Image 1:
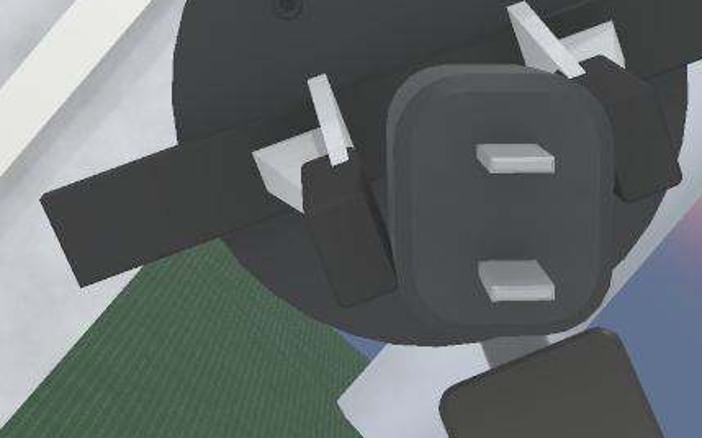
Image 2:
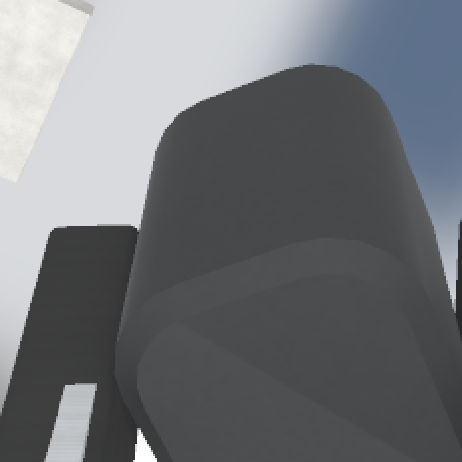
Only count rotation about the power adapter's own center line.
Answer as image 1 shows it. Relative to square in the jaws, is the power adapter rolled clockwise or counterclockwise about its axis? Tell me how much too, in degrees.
20° clockwise

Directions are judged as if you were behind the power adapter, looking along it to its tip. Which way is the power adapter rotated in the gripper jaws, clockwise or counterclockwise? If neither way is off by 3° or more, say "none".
Counterclockwise

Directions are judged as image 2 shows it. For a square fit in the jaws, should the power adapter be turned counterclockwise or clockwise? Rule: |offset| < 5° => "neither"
Clockwise

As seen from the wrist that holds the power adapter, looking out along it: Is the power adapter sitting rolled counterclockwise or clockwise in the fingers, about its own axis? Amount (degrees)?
20° counterclockwise
